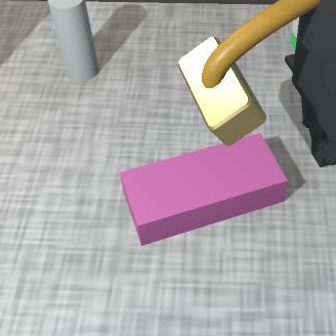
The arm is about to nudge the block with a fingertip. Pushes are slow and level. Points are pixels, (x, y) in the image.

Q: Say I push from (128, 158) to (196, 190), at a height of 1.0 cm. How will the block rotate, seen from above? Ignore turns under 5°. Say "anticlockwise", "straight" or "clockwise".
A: anticlockwise
